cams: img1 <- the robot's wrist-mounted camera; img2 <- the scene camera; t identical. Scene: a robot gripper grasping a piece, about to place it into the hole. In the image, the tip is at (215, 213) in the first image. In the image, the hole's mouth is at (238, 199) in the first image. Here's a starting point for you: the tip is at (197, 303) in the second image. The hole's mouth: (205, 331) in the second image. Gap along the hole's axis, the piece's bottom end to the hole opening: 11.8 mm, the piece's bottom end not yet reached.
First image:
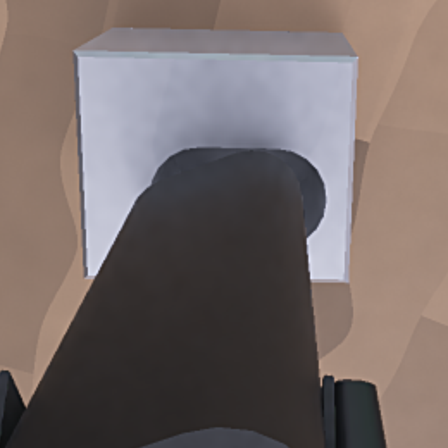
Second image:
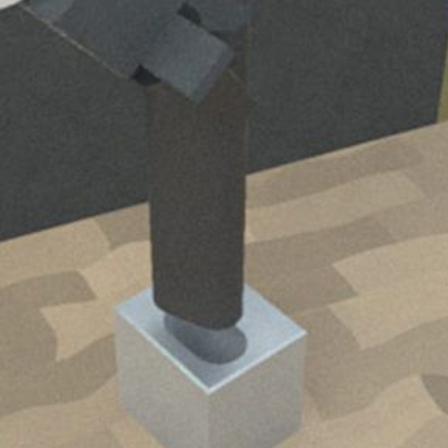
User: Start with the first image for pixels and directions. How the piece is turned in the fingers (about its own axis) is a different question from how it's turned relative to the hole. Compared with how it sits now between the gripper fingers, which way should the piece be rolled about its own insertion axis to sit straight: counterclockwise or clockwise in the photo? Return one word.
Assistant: clockwise
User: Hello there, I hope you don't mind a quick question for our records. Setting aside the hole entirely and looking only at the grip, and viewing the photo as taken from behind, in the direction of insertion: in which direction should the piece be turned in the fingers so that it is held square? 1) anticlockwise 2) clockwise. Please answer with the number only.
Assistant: 2
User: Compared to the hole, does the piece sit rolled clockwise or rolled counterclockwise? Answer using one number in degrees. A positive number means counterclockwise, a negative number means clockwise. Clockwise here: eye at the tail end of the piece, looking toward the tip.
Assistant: 21
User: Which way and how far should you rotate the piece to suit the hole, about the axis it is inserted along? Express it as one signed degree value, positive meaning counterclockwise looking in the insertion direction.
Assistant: -21°
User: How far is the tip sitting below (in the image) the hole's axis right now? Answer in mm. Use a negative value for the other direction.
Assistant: 0.1
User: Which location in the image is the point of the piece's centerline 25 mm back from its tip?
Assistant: (208, 246)
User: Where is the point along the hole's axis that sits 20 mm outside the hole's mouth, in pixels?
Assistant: (234, 222)
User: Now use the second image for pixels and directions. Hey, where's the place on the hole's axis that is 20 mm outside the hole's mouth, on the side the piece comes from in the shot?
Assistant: (205, 293)
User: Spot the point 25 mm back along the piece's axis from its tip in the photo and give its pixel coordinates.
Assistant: (197, 255)
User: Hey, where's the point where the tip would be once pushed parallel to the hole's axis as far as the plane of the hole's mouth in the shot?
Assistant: (197, 325)
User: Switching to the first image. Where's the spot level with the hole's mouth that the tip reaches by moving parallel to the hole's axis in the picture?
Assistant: (218, 199)
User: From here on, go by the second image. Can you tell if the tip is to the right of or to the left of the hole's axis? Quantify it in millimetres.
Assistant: 2.9 mm left
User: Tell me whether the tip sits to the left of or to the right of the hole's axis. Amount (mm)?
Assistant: 2.9 mm left
